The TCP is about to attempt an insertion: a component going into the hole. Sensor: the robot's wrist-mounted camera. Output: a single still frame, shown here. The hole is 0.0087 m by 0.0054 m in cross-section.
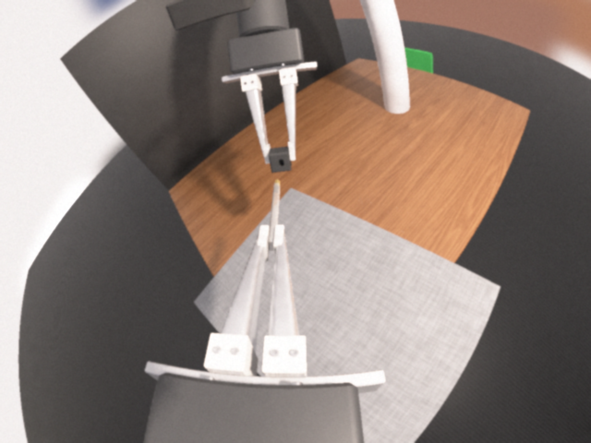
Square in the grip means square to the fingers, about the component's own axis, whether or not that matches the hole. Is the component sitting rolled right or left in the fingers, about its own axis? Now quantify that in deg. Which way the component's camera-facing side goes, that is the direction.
Can't tell exactly from this view: somewhere between 19 degrees left and 19 degrees right. A closer look or another angle would help.
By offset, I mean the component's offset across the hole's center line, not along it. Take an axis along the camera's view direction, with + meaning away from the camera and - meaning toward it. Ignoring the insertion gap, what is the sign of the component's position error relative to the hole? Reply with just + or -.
-
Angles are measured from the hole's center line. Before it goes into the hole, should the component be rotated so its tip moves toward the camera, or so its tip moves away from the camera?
It should be rotated so its tip moves away from the camera.
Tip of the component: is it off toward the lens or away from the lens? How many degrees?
Toward the lens, 2°
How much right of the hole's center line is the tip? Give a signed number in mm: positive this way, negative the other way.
-1
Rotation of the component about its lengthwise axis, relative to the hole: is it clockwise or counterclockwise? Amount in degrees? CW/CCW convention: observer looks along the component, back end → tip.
Hard to tell from this view: somewhere between 26 degrees clockwise and 12 degrees counterclockwise. I'd look again from closer, or from another side.
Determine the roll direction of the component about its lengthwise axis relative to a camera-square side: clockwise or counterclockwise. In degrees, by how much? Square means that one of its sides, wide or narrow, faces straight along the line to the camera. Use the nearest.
Unclear from this view: probably between 2 degrees clockwise and 37 degrees counterclockwise. A closer look or another angle would help.
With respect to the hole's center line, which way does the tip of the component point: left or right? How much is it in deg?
1 degree left
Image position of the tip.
(277, 182)
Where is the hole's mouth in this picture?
(281, 162)
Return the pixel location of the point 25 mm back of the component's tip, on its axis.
(276, 198)
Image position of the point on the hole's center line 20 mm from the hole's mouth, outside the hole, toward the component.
(280, 170)
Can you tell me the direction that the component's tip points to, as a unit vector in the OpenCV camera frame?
[-0.02, -0.64, 0.77]
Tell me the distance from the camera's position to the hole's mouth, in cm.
27.7 cm
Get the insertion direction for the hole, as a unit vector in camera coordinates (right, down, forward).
[0.00, -0.61, 0.80]
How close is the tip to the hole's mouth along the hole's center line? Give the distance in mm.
Unclear from this far: probably 42 to 71 mm. A closer look would settle it.
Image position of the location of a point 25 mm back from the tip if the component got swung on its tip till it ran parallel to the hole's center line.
(275, 197)
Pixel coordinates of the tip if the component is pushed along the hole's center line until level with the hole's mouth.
(280, 161)
